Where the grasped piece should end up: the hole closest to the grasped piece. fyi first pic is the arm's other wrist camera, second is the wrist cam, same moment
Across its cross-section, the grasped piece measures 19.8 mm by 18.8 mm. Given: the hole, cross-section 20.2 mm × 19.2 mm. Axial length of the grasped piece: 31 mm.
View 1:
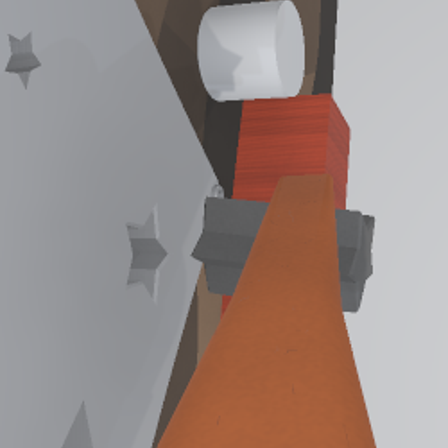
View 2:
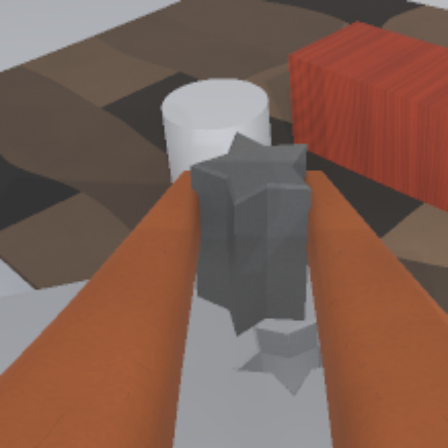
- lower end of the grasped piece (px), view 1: [212, 240]
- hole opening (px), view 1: [148, 254]
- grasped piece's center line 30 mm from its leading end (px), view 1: [357, 257]
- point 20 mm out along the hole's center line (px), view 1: [232, 256]
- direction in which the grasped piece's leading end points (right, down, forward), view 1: [-0.97, -0.10, 0.22]
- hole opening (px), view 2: [289, 352]
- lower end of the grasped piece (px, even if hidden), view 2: [255, 298]
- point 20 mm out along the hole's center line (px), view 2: [283, 279]
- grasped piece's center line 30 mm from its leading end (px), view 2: [255, 171]
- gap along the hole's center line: 18 mm
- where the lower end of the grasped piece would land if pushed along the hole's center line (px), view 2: [262, 361]
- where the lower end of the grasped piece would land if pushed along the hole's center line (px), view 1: [137, 240]

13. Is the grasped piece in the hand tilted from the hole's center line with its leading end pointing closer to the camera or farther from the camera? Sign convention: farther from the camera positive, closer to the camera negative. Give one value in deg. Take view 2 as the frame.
3.9

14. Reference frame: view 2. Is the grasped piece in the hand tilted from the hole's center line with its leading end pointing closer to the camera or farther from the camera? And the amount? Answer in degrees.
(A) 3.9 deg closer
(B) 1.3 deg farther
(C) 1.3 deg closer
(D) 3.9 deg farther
D

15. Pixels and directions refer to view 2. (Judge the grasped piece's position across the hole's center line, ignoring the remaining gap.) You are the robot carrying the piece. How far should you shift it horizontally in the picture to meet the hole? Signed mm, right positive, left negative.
+5 mm

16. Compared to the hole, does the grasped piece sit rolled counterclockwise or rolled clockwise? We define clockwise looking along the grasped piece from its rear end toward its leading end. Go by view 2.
clockwise

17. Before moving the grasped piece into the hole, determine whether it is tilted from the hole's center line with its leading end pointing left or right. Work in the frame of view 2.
left

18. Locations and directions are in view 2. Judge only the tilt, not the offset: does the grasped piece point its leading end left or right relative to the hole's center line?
left

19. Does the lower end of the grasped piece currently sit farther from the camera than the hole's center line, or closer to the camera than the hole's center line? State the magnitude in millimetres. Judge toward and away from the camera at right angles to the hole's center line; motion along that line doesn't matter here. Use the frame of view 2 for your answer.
closer, 2 mm

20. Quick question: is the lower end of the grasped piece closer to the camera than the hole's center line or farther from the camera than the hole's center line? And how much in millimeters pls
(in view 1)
closer, 5 mm

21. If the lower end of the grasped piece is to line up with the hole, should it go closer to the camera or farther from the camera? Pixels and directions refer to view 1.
farther
